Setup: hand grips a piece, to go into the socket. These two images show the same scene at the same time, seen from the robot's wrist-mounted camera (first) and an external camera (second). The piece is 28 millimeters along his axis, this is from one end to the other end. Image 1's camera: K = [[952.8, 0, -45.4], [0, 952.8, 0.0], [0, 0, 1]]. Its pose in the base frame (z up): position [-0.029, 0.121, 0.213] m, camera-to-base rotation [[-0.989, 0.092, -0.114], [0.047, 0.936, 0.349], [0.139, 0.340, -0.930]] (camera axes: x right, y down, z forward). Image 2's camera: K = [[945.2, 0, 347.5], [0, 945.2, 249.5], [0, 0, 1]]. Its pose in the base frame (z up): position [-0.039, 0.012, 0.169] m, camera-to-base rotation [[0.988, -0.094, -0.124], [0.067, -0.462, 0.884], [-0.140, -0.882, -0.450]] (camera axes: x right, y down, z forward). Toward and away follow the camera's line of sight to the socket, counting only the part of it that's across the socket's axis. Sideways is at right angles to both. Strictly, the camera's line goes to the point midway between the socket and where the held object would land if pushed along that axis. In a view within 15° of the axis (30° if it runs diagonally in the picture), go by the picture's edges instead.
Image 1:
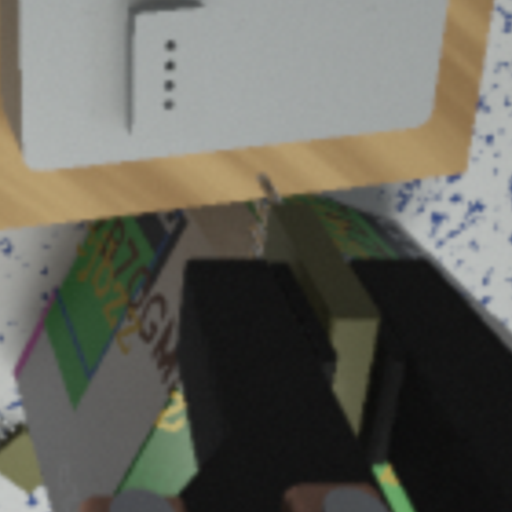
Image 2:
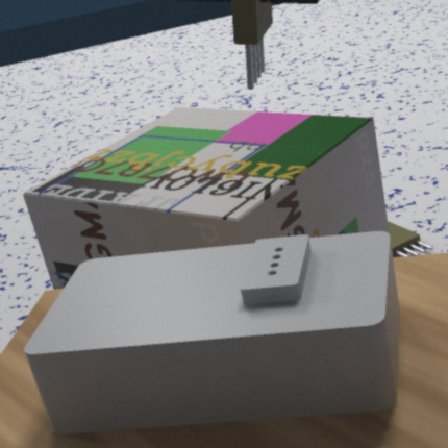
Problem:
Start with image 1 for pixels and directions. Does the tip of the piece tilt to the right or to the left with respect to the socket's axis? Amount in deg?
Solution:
right, 6°
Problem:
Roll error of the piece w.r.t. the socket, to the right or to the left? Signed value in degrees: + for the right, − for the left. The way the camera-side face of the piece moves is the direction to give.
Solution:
3
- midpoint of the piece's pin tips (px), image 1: [257, 215]
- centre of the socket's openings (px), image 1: [169, 75]
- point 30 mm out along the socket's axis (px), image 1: [248, 169]
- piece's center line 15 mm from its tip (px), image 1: [298, 292]
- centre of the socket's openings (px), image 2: [275, 260]
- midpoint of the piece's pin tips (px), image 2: [256, 79]
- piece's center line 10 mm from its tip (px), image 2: [253, 28]
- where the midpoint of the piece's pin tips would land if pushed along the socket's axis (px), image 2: [290, 258]
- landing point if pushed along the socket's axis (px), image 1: [150, 80]
